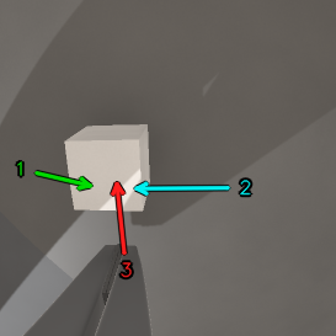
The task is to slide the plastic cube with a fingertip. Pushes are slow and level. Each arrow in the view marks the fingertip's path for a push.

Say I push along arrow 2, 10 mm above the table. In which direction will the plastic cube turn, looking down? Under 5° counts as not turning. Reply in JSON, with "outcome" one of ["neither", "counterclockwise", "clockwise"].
{"outcome": "clockwise"}
